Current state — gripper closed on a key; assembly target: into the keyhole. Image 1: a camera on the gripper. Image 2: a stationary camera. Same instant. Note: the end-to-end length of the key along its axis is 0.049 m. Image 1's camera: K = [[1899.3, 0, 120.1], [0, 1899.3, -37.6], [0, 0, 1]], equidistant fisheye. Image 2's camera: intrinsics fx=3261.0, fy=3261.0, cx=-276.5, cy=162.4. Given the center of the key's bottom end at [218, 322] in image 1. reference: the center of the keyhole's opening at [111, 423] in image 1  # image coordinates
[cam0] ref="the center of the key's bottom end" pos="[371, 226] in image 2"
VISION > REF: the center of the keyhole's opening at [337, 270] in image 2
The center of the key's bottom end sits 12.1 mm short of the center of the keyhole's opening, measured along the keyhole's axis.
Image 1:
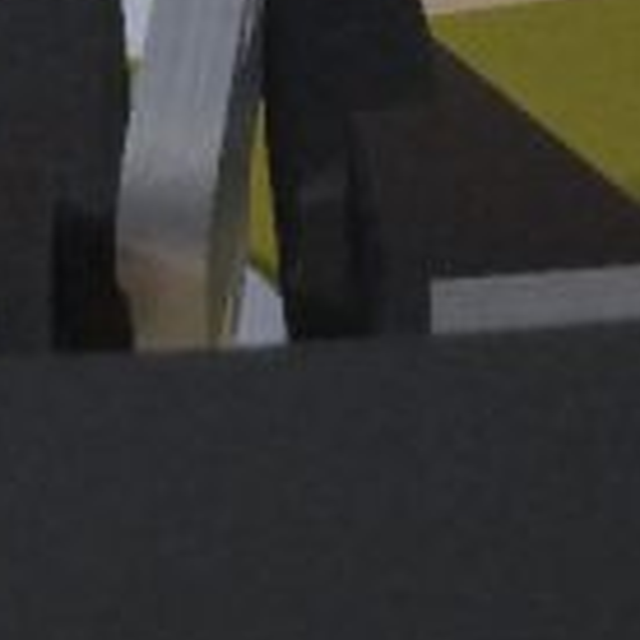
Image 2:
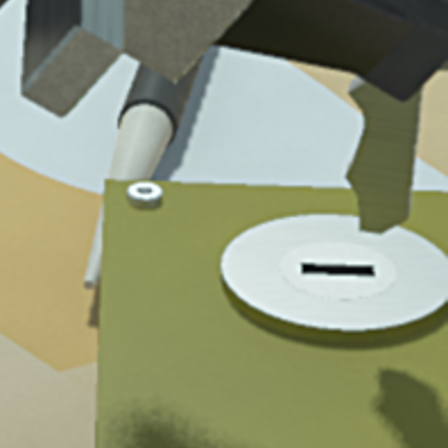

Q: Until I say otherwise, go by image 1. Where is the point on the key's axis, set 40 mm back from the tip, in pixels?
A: [209, 62]

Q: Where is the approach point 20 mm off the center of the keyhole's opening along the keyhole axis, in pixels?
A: [25, 350]

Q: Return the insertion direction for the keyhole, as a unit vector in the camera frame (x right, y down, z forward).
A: [0.25, 0.44, 0.86]

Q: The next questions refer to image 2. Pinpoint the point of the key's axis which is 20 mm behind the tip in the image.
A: [384, 98]

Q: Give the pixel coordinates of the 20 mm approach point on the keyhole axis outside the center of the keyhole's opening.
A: [348, 131]

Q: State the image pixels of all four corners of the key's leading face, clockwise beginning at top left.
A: [362, 218], [384, 222], [380, 234], [359, 231]

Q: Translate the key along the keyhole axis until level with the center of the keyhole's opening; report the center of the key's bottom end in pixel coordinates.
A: [364, 311]

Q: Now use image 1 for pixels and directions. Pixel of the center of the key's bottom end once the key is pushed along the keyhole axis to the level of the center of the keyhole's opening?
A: [254, 369]

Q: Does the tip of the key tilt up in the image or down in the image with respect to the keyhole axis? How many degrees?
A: 0°

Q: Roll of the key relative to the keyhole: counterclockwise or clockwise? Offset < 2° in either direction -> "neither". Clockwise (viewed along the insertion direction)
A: clockwise

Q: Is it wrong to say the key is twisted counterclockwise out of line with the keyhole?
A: Yes

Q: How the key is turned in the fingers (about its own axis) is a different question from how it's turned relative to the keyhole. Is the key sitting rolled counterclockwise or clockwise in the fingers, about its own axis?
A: clockwise

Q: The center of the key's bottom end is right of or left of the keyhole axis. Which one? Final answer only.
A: right

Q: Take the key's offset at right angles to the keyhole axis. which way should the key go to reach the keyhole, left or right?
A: left

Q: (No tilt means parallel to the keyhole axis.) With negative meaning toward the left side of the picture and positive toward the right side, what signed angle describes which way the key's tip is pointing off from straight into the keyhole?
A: -11°

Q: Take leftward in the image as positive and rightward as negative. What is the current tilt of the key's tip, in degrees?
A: 11°

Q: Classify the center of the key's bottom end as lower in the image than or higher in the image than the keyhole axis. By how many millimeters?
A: higher, 3 mm

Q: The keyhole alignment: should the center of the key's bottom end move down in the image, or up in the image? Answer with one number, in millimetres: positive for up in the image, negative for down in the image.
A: -3

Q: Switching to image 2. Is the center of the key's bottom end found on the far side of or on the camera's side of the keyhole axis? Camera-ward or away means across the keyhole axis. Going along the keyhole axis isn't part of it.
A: camera's side
